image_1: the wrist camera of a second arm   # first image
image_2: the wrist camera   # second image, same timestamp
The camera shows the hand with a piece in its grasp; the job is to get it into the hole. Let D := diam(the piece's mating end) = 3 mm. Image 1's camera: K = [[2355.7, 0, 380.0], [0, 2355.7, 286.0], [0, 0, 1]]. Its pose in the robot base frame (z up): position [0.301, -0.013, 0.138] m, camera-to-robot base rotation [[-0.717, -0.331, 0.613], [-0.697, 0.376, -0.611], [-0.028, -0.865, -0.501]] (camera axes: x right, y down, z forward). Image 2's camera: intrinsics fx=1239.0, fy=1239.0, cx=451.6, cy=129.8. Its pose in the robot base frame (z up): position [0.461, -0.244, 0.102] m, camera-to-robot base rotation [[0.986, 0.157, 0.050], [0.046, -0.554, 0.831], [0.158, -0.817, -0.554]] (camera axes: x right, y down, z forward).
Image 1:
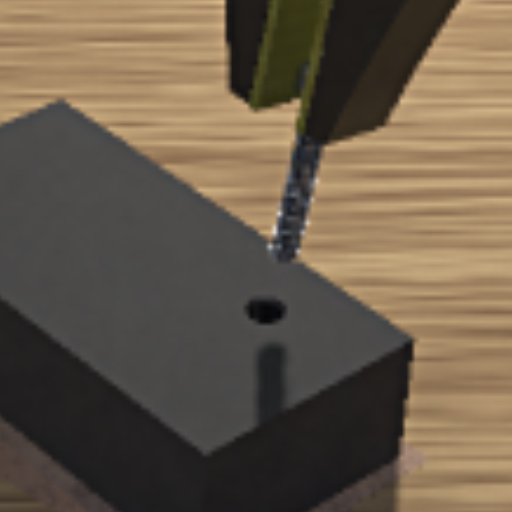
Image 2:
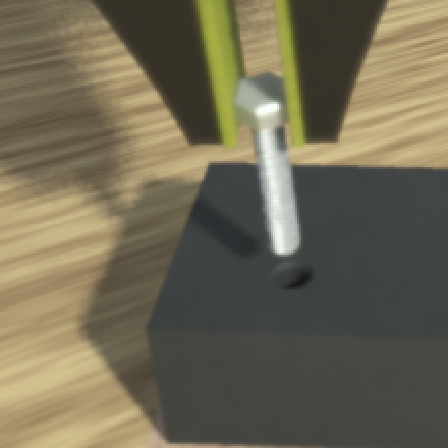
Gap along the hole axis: 5.7 mm
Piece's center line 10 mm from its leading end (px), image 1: [303, 167]
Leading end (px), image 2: [284, 243]
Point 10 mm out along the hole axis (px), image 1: [271, 229]
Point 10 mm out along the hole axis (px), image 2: [283, 195]

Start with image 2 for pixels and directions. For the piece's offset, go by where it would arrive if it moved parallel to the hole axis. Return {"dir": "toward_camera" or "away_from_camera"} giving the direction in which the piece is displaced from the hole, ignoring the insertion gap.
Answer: {"dir": "toward_camera"}

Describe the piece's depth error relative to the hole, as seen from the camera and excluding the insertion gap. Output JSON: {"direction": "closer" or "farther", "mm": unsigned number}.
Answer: {"direction": "closer", "mm": 2.0}
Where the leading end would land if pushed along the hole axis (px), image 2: [289, 288]
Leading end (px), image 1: [283, 256]
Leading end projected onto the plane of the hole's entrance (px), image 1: [279, 302]
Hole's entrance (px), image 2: [291, 274]
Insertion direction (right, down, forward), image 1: [-0.09, 0.80, 0.60]
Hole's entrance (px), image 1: [265, 310]

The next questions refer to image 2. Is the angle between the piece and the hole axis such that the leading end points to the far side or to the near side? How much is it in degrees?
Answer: 11° to the far side

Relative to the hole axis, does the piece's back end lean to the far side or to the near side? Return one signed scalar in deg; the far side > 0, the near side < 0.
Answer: -11

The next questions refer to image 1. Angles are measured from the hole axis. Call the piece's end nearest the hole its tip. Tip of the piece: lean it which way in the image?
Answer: Right

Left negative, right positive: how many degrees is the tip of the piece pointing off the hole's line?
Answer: -7°
